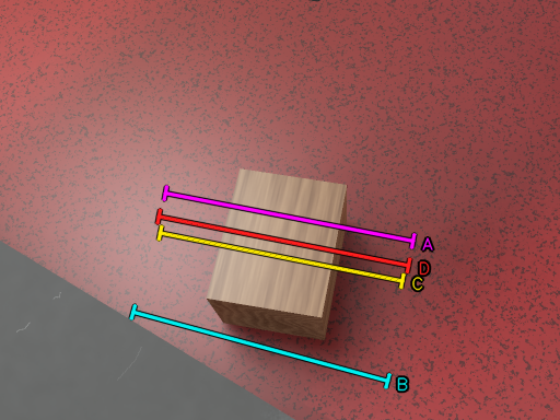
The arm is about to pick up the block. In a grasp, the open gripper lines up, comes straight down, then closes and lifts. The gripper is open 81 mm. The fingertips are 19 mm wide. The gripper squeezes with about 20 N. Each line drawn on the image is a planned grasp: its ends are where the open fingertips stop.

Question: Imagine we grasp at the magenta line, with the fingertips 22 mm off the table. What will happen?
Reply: It's held firmly, and lifts cleanly.
